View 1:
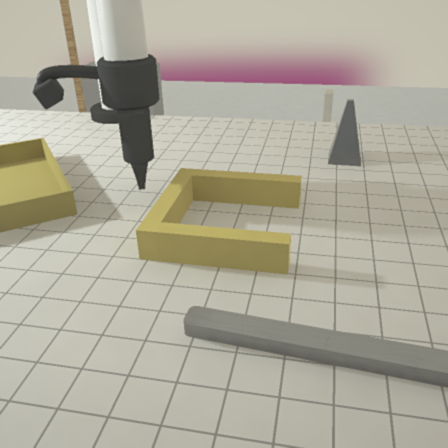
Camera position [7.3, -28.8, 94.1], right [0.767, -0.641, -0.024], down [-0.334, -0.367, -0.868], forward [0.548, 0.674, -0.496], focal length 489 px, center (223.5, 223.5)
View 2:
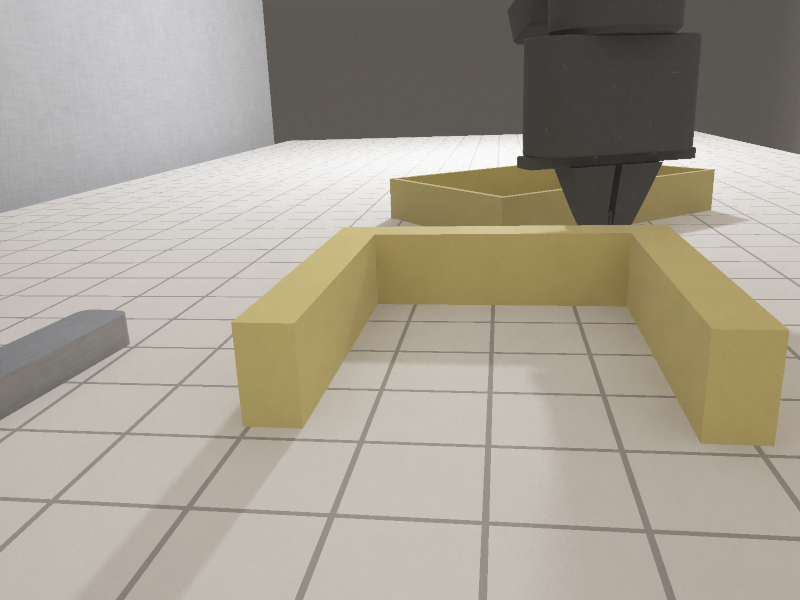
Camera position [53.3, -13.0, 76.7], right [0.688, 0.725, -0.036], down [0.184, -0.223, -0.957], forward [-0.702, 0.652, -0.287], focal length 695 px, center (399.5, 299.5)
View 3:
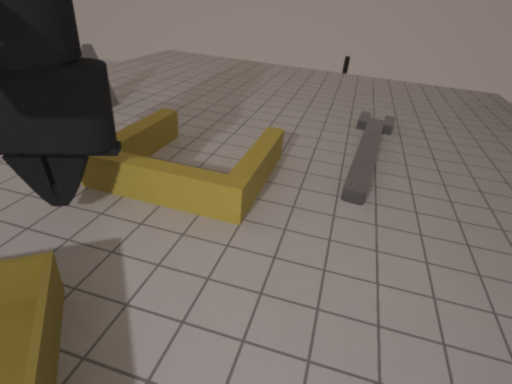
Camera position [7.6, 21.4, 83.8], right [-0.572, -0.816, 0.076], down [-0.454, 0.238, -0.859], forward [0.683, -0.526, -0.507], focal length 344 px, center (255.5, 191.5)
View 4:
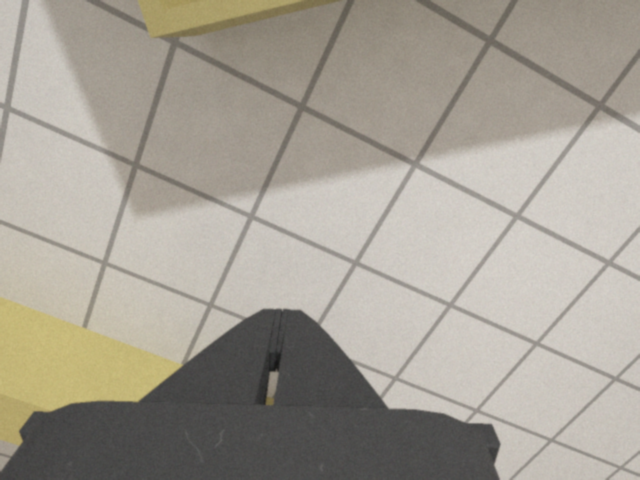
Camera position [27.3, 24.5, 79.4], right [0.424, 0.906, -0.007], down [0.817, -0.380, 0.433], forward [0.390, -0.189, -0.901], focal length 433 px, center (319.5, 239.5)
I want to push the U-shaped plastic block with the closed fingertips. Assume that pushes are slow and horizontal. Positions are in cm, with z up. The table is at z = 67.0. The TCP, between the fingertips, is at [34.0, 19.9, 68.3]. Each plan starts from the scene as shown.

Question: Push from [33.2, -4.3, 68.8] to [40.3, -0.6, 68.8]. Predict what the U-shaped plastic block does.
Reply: It slides, and turns counterclockwise by about 25° (seen from above).

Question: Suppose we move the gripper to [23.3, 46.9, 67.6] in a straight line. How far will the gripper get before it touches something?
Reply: About 12.6 cm

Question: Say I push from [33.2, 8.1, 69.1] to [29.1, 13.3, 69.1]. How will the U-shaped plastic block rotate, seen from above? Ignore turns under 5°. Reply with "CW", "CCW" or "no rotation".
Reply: CW
